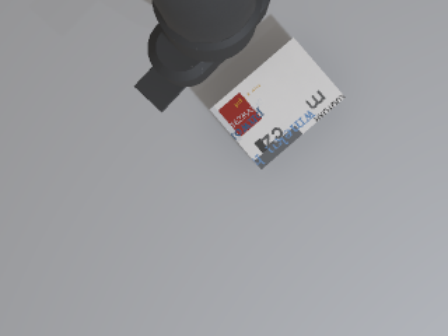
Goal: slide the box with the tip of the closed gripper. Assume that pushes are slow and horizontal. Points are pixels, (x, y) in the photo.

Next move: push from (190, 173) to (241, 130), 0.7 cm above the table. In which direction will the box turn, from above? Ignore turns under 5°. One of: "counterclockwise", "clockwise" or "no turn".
no turn
